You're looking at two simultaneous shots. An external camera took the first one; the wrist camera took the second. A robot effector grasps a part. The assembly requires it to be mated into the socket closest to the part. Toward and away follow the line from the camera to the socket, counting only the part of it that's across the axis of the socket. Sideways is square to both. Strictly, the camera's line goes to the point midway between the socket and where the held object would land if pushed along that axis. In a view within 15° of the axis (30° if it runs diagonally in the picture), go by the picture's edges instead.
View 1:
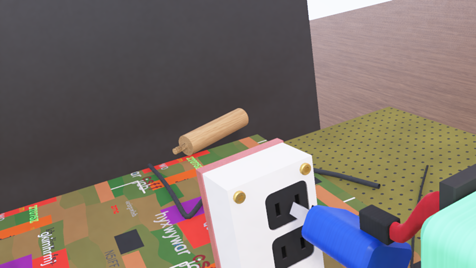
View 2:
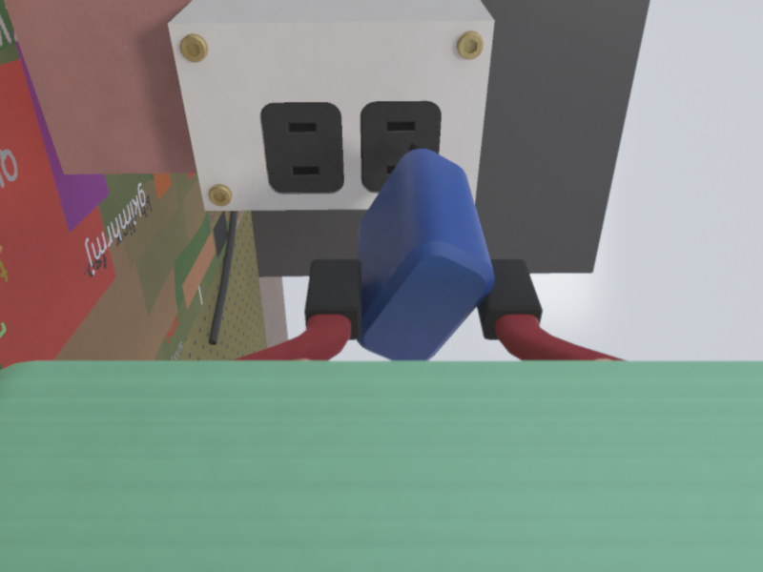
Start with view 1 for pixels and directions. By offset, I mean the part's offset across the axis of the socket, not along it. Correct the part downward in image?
Yes

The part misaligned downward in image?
No

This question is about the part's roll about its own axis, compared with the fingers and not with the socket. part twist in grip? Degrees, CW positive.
+30°

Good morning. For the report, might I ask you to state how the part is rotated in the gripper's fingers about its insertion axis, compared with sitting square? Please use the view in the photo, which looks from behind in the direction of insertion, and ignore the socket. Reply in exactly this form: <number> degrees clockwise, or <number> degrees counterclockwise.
30 degrees clockwise

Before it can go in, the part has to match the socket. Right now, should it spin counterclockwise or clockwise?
counterclockwise

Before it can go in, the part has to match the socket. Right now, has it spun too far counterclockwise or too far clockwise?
clockwise
